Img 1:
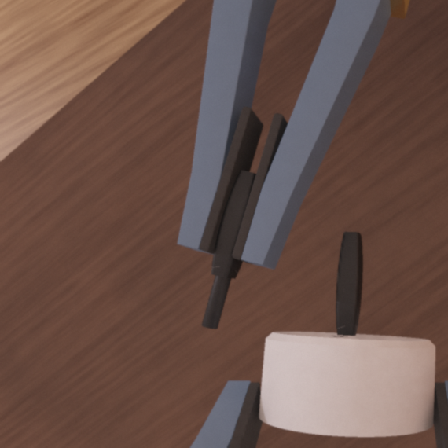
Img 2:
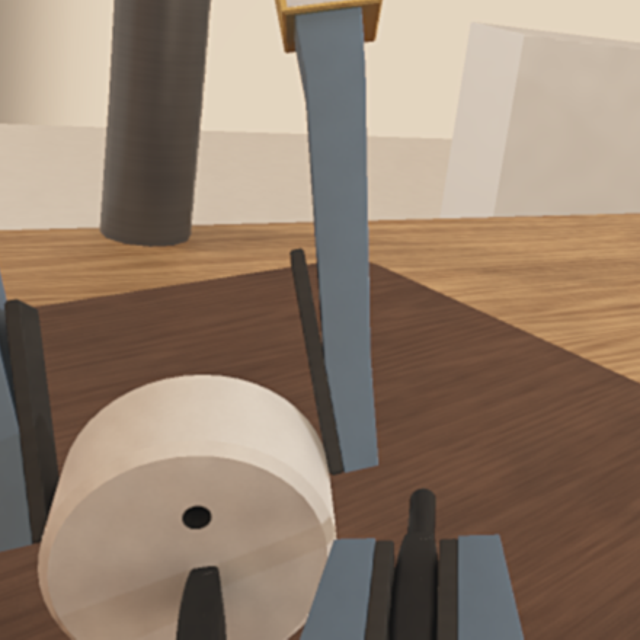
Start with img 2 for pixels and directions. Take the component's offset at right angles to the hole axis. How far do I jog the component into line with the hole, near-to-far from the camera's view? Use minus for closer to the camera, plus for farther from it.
-2 mm

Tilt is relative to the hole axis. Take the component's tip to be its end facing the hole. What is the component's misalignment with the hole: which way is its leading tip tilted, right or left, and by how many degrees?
Right, 10.9 degrees

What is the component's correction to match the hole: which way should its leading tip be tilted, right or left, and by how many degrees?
Left, 10.9 degrees

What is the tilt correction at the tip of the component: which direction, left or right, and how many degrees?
Left, 10.9°

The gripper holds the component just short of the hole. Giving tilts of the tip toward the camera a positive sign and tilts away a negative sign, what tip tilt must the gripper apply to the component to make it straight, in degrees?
+2.9°

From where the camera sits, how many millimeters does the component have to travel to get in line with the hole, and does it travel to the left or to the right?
31 mm, to the left

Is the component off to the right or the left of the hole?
It's off to the right.

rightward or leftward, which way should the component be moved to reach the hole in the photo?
leftward
